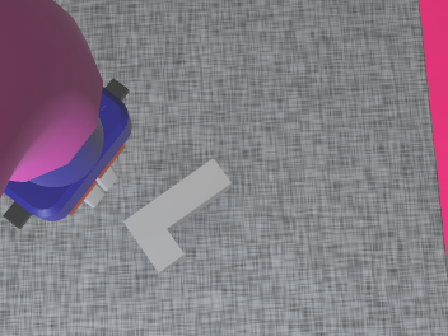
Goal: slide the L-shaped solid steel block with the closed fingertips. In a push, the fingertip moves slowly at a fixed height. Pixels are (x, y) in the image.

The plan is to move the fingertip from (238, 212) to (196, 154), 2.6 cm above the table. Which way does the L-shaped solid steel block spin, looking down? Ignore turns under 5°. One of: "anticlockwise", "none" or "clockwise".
anticlockwise
